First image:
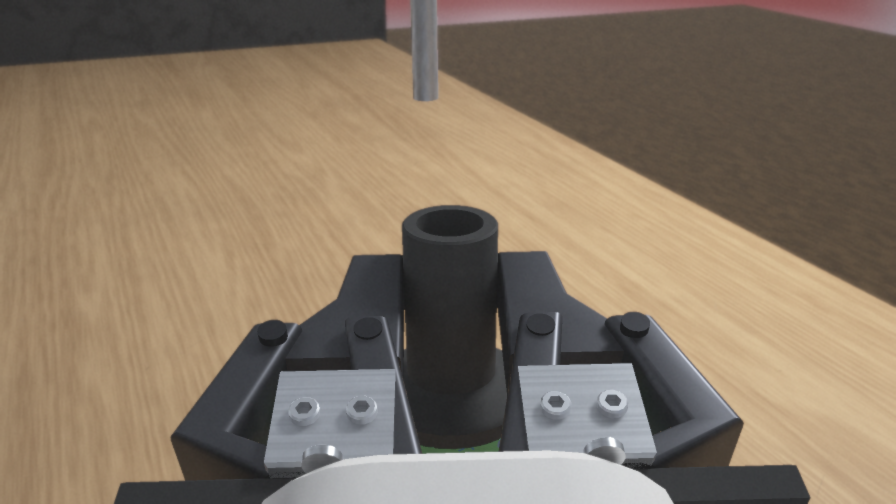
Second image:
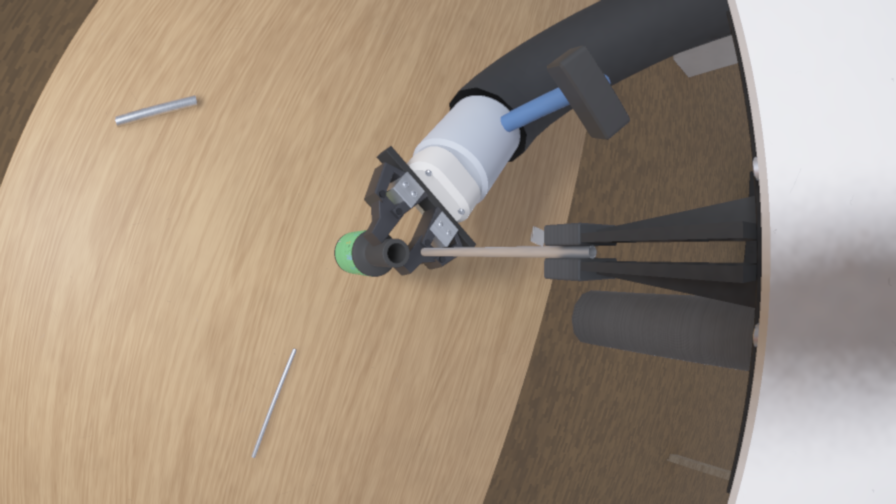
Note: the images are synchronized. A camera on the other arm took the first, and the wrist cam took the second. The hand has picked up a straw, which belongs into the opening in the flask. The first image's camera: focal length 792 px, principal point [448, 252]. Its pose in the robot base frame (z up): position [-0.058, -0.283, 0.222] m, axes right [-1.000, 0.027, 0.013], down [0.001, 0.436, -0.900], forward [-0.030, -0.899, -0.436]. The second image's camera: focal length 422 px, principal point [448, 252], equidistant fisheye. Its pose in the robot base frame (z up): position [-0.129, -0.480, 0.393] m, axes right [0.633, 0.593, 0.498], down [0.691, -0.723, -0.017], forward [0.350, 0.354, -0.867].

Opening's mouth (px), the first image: [450, 222]
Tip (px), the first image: [425, 98]
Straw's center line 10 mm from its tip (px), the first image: [424, 34]
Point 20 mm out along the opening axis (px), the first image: [448, 112]
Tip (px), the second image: [424, 251]
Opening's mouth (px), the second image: [396, 253]
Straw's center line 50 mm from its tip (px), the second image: [477, 251]
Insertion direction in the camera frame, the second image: [-0.51, 0.00, 0.86]
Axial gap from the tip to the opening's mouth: 23.7 mm
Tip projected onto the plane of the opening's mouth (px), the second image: [405, 251]
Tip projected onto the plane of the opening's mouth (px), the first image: [428, 233]

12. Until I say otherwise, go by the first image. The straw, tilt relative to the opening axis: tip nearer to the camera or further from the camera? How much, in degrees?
0 deg

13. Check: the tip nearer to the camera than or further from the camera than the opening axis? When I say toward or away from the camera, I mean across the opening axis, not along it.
Nearer
